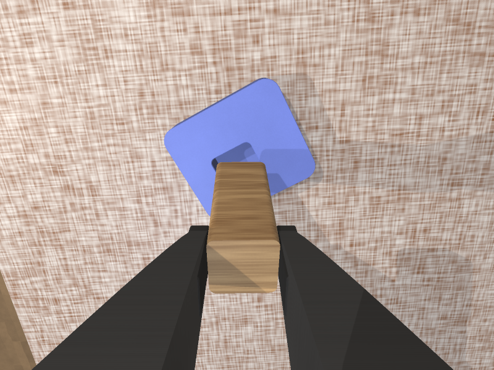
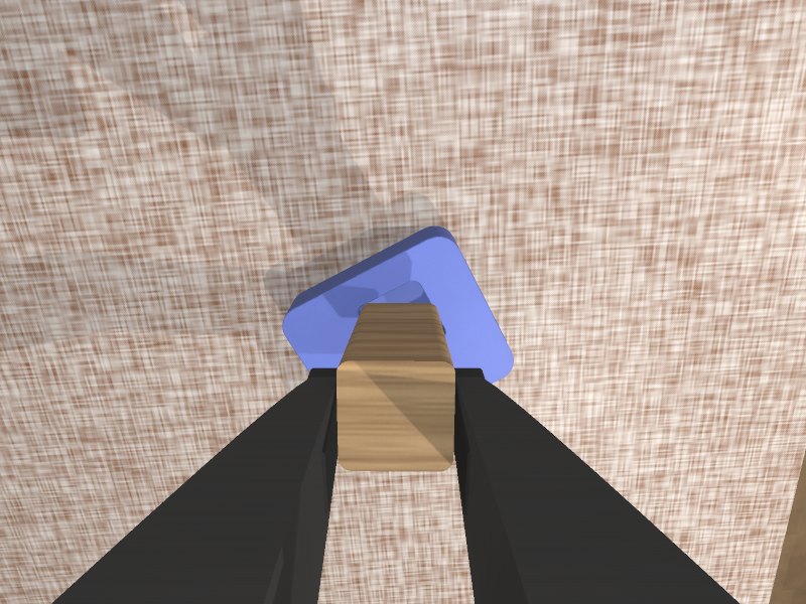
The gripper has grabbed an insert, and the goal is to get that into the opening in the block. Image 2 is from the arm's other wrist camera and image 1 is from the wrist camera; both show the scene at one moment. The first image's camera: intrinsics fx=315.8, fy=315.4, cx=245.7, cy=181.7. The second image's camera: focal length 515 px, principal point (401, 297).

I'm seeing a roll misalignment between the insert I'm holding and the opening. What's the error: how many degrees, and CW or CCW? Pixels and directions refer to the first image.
28° CW

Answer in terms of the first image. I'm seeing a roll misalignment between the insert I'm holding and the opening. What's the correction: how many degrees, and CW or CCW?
28° CCW

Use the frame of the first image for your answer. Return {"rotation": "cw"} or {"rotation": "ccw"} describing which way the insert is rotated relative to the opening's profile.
{"rotation": "cw"}

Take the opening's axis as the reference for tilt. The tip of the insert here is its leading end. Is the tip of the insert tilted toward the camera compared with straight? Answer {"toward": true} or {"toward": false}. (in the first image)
{"toward": true}

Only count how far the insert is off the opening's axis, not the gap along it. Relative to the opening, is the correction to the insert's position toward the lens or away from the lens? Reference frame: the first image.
Toward the lens

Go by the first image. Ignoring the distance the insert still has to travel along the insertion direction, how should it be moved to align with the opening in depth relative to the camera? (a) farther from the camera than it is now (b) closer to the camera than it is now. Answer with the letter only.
b

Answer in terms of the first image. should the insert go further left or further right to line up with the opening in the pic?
further left

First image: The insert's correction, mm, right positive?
-1.3 mm
